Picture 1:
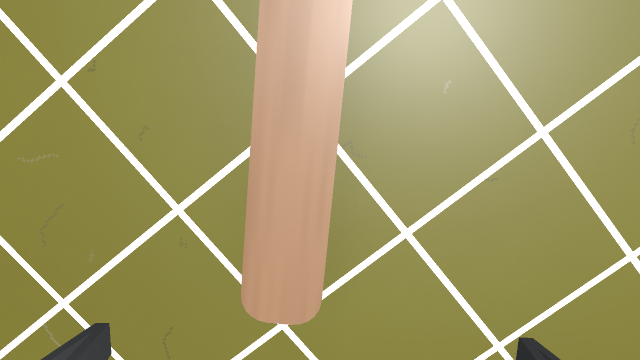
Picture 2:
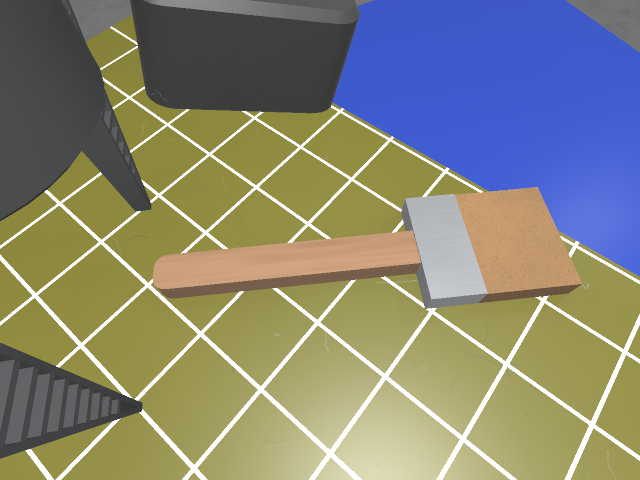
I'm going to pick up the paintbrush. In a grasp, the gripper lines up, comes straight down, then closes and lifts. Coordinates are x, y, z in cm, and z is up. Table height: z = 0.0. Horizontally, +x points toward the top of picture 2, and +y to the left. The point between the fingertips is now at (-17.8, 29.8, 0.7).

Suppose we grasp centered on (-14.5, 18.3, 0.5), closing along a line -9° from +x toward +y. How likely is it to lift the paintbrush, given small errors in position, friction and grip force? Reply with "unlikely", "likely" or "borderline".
likely
